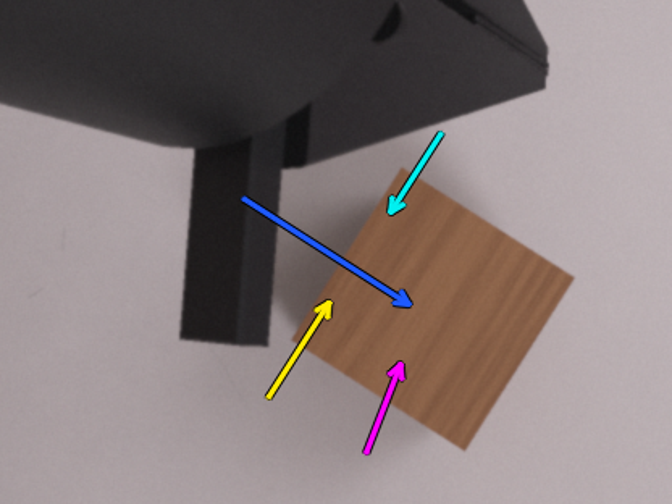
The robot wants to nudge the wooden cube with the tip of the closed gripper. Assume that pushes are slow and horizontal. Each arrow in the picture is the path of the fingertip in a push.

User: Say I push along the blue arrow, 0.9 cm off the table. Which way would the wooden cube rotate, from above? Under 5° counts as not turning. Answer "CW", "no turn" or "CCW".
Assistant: no turn
